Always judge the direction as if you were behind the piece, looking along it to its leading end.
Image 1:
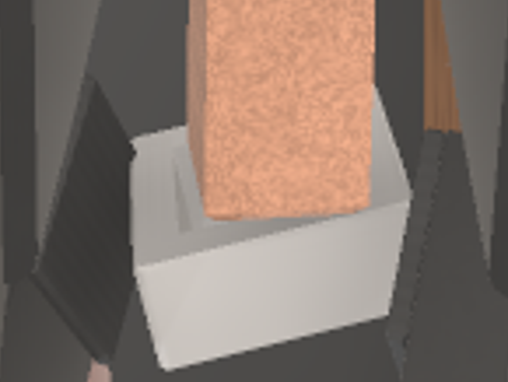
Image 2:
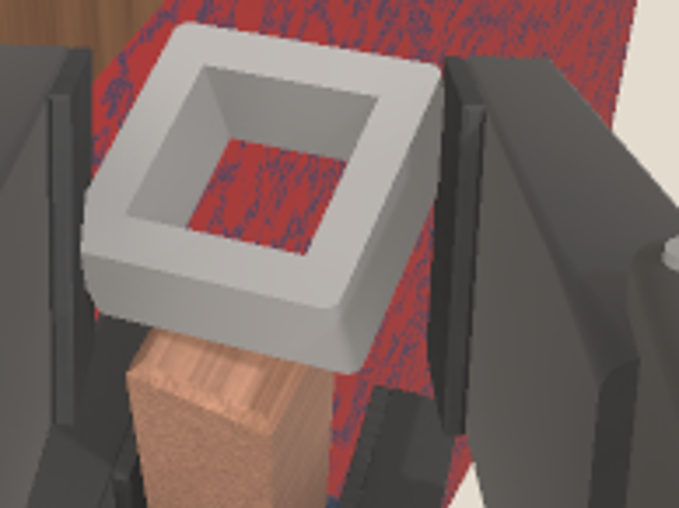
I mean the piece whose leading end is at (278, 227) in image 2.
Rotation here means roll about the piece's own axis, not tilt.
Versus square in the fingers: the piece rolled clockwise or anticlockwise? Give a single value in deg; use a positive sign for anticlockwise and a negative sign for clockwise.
-22
